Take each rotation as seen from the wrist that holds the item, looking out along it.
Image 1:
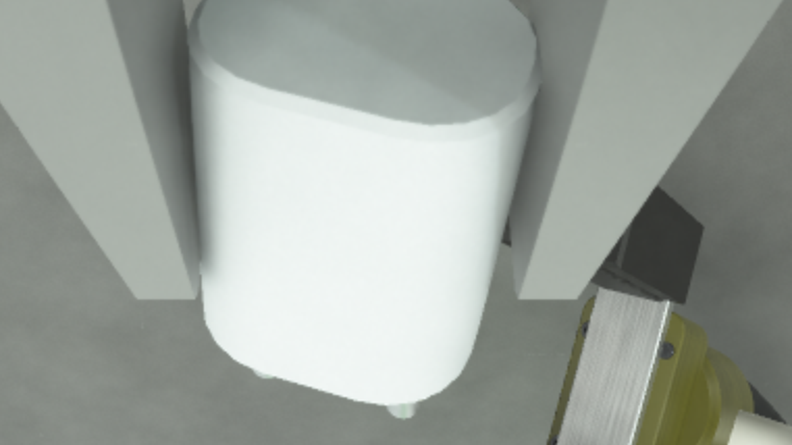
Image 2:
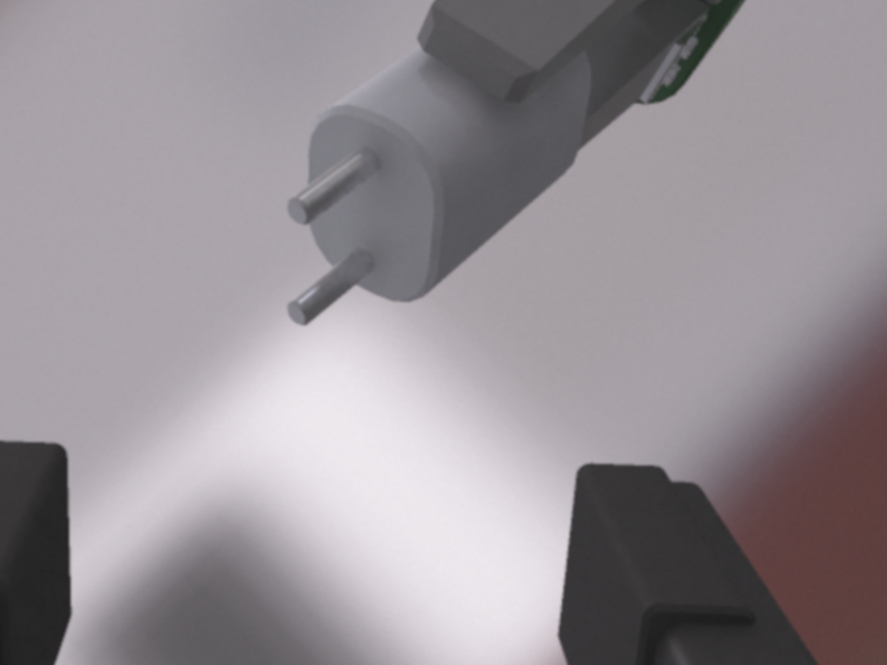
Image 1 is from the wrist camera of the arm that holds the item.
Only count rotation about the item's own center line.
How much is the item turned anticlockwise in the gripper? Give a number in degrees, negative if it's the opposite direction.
-17
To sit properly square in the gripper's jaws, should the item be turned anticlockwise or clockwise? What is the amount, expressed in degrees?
Anticlockwise, 17 degrees
